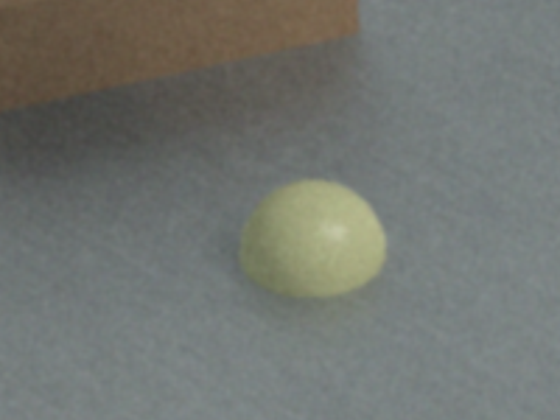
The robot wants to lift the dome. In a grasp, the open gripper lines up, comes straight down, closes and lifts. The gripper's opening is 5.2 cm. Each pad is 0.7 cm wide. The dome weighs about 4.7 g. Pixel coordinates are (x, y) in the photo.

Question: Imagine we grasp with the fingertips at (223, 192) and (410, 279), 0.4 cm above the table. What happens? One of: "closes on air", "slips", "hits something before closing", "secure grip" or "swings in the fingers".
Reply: secure grip
